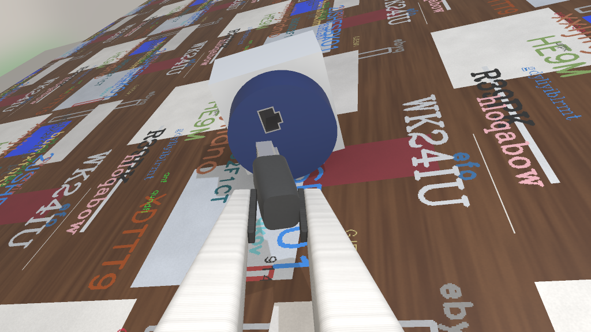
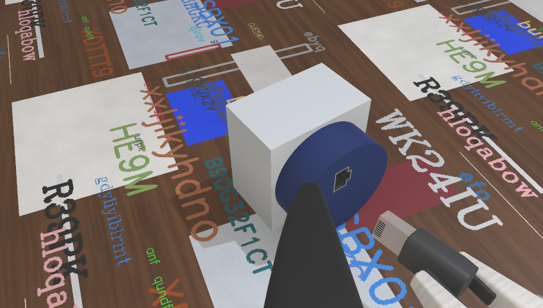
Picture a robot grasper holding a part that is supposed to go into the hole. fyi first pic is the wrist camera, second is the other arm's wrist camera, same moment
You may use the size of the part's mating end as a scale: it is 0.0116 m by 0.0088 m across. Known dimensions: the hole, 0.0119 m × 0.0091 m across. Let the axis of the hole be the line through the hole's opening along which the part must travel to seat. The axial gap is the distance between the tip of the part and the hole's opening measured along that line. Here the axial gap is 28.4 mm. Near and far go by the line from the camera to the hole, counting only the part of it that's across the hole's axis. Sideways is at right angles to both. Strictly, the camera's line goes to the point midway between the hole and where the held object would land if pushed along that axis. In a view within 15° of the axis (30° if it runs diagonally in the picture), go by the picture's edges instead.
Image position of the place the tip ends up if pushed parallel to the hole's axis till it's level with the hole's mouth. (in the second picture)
[336, 182]

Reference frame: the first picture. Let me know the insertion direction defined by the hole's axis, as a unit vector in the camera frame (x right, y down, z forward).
[-0.08, -0.57, 0.82]

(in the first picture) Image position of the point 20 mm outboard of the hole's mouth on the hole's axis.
[270, 141]

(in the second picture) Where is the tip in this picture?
[379, 222]

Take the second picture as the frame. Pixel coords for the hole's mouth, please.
[340, 179]

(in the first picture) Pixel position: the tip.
[264, 153]

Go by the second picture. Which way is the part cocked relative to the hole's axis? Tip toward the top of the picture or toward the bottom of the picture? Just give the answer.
Down

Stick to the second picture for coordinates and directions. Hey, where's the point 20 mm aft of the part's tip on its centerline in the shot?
[419, 251]

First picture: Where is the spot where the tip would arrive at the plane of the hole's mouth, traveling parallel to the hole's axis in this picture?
[263, 121]

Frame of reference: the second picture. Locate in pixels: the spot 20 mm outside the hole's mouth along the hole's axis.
[371, 207]

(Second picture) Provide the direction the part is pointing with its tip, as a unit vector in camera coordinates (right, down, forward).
[-0.69, -0.50, 0.52]

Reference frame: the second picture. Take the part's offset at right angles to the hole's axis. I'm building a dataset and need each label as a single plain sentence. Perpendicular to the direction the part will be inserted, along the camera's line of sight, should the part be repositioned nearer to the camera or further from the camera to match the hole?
It should be repositioned further from the camera.

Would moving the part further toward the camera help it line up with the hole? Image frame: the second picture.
No

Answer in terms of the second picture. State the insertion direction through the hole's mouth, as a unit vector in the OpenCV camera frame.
[-0.58, -0.58, 0.58]

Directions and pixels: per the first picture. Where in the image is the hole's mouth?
[269, 120]

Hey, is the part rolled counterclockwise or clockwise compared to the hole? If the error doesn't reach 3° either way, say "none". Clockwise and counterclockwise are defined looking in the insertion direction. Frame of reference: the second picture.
Clockwise

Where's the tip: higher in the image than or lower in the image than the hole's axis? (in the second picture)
Lower

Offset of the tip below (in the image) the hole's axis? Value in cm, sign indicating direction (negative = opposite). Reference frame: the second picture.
0.2

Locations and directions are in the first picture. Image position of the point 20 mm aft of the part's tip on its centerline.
[271, 178]

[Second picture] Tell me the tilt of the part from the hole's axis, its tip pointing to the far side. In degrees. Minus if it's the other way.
-4

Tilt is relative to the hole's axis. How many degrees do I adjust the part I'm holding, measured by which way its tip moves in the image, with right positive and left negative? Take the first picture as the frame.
8°

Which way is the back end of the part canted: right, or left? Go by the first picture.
It's canted right.
